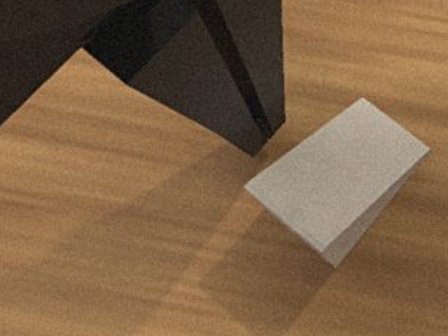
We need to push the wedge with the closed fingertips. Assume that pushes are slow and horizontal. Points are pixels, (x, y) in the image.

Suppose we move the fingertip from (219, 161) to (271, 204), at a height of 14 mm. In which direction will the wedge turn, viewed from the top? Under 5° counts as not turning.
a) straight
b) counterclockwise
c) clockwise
b
